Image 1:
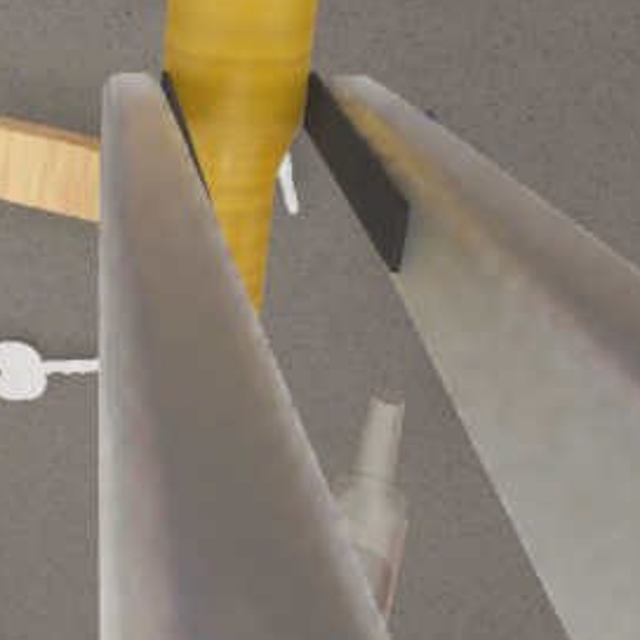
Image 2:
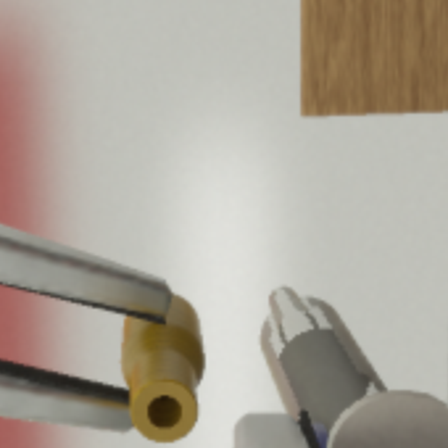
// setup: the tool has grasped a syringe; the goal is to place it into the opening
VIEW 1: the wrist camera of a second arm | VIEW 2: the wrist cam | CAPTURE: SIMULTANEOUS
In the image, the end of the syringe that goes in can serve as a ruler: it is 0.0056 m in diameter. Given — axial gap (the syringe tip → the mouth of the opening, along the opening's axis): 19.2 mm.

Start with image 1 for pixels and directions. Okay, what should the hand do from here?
Shift the syringe 24 mm left and 19 mm closer to the camera. Then guide it straight in.
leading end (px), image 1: [388, 396]
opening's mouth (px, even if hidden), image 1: [212, 308]
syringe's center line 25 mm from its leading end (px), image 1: [362, 532]
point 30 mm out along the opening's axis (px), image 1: [194, 500]
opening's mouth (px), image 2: [164, 412]
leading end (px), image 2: [283, 300]
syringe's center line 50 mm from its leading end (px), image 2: [344, 420]
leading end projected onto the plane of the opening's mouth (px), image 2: [271, 271]
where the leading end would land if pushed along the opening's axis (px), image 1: [408, 277]
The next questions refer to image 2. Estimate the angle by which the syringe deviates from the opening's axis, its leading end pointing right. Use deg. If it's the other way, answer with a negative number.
-2
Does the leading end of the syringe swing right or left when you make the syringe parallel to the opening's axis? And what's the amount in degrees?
right, 2°
